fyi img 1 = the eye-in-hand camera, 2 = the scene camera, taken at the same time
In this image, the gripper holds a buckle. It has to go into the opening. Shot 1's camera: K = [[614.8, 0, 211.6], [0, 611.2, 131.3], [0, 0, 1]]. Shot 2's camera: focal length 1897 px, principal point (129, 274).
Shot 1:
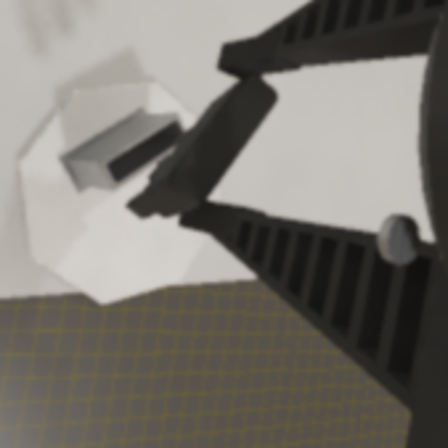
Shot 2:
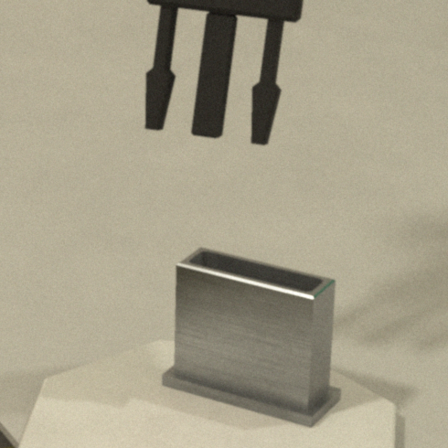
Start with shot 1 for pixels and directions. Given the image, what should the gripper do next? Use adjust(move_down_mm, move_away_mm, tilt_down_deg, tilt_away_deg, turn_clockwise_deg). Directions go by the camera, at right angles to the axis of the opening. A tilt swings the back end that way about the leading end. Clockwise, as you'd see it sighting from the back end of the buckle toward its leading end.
adjust(-7.7, 9.8, 13, 13, 17)

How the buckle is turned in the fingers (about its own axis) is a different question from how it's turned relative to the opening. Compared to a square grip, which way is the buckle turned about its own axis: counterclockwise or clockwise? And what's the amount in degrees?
Clockwise, 25°
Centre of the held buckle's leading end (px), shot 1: (160, 177)
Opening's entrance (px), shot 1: (147, 150)
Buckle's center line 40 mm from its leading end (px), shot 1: (212, 144)
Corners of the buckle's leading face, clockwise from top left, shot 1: (178, 136), (195, 150), (141, 221), (123, 206)
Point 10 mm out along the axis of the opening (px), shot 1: (162, 151)
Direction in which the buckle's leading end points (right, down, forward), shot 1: [-0.36, 0.25, 0.90]
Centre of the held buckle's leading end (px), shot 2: (206, 136)
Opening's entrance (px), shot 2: (255, 271)
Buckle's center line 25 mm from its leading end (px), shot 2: (221, 18)
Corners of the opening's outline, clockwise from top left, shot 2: (186, 262), (203, 250), (325, 279), (310, 292)
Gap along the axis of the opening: 28.7 mm
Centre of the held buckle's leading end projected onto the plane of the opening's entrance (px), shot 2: (203, 259)
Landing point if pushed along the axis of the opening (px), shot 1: (117, 172)

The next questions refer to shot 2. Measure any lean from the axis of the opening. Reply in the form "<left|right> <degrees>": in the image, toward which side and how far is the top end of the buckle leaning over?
right 6

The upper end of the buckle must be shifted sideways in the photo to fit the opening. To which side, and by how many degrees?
Left, 6°
